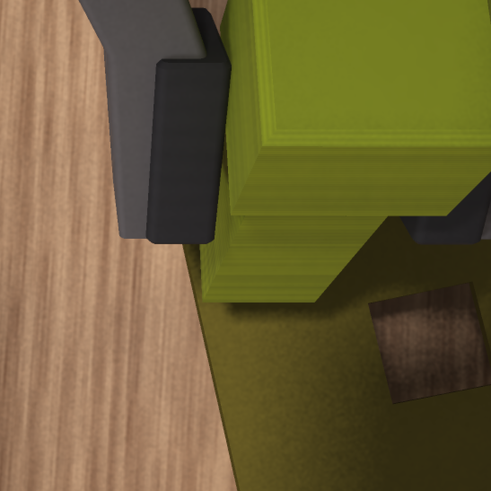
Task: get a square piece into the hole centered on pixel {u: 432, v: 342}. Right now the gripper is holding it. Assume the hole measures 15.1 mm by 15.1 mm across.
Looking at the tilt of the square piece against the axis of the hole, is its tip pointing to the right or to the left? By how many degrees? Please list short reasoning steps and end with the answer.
Tip at [254, 251]
50 mm back along its center line: [361, 62]
If it were straight, that would be at [277, 182]
The difference has a component of 89.1 px to the right
At about 11.84 px/mm, that's 89.1 / 11.84 = 7.5 mm
Its back end leans asin(7.5 / 50) = 9° that way, so its tip points to the left
Answer: left, 9°
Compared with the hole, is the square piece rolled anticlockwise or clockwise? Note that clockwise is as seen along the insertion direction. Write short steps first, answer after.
Across its tip, its midline runs from [203, 251] to [304, 251]
Matched to the hole, that would run from [204, 260] to [303, 242]
So it's rolled about 11° clockwise
Answer: clockwise
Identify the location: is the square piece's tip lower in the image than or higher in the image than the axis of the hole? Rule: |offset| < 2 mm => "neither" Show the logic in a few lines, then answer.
Tip at [254, 251], hole at [432, 342]
Gap along the axis ≈ 19.2 mm
Pushed straight in, it lands at [249, 266]
Its miss has a component of 78.6 px toward the top of the picture
Scale that way ≈ 6.74 px/mm
Offset = 78.6 / 6.74 = 11.7 mm
Answer: higher
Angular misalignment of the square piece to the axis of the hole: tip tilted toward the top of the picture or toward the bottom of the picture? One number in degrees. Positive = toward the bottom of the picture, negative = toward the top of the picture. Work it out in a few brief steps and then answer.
Tip at [254, 251]
50 mm back along its center line: [361, 62]
If it were straight, that would be at [277, 182]
The difference has a component of 121.5 px toward the top of the picture
At about 11.26 px/mm, that's 121.5 / 11.26 = 10.8 mm
Its back end leans asin(10.8 / 50) = 12° that way, so its tip points toward the bottom of the picture
Answer: 12
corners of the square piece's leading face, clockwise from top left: [201, 204], [301, 204], [308, 299], [205, 299]
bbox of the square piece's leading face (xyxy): [201, 204, 308, 299]
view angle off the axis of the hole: 11°
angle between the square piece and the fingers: 39°
